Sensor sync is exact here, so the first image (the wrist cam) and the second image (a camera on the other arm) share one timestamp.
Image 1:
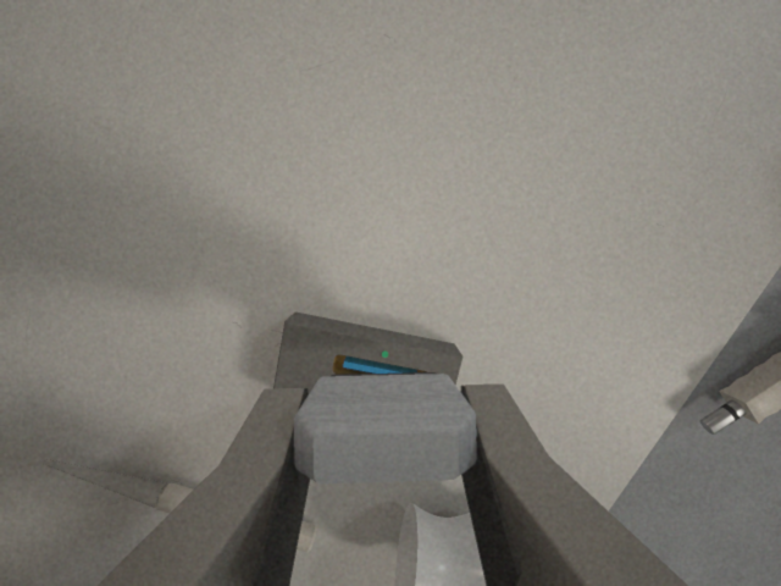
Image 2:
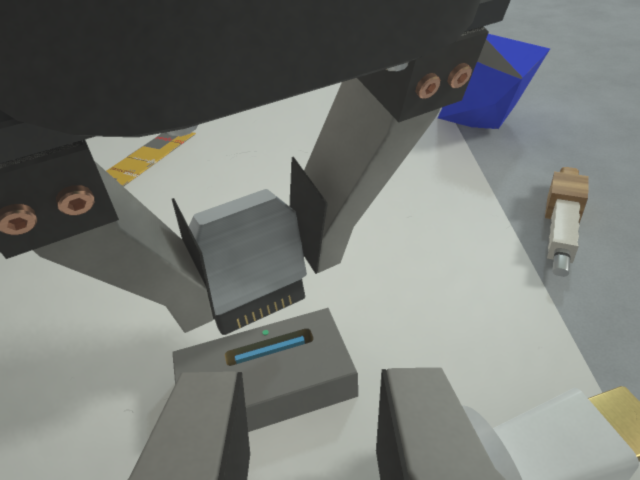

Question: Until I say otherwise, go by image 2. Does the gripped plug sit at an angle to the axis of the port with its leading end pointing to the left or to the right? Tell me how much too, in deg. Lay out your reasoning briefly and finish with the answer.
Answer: Leading end at (262, 311)
30 mm back along its center line: (241, 229)
If it were straight, that would be at (246, 237)
The difference has a component of 3.0 px to the left
At about 3.69 px/mm, that's 3.0 / 3.69 = 0.8 mm
Its rear end leans asin(0.8 / 30) = 2° that way, so its leading end points to the right
Answer: Right, 2 degrees

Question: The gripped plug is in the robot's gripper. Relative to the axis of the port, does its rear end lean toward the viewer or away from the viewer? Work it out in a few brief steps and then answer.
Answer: If it were straight, the gripped plug would be seen about 43° from end-on
It's seen about 51° from end-on
Its rear end leans 51 - 43 = 8° away from the viewer, so its leading end points toward the viewer
Answer: Away

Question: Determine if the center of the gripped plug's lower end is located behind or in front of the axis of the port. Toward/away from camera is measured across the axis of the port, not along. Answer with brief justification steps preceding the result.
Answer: Image 2: leading end at (262, 311), port at (269, 346)
Image 1: leading end at (383, 384), port at (380, 372)
Let g be the gap along the axis, d the offset away from image 2's camera, and s the offset to the right in image 2
s ≈ 0.2 mm
In image 2 it looks 10.8 mm out along the axis: 0.64 g + 0.77 d = 10.8
In image 1 it looks 3.0 mm out along the axis: 0.38 g - 0.9 d + 0.22 s = 3.0
Solving: g = 13.8 mm, d = 2.5 mm
Answer: Behind

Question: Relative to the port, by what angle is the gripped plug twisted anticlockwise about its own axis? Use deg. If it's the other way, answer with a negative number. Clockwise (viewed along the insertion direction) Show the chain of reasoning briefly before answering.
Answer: Across its leading end, its midline runs from (219, 331) to (303, 293)
Matched to the port, that would run from (217, 325) to (306, 298)
So it's rolled about 13° anticlockwise
Answer: 13

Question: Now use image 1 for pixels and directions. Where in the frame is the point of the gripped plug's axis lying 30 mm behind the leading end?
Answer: (385, 435)

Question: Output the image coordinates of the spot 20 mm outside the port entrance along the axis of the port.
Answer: (380, 404)

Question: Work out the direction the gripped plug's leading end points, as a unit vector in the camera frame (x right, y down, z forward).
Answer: [-0.03, -0.03, 1.00]

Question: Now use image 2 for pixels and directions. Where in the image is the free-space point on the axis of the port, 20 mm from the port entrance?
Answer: (260, 304)

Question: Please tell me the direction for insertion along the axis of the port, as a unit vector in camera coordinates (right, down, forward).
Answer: [0.07, 0.77, 0.63]

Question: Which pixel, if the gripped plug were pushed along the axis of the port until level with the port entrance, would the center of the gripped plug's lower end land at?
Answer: (268, 340)

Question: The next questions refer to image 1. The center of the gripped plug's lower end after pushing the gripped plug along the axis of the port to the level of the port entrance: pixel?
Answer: (383, 364)

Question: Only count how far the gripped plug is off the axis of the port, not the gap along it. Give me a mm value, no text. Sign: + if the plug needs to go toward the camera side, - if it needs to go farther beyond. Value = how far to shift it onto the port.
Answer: -2.4

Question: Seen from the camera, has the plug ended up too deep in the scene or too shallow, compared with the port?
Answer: Too shallow
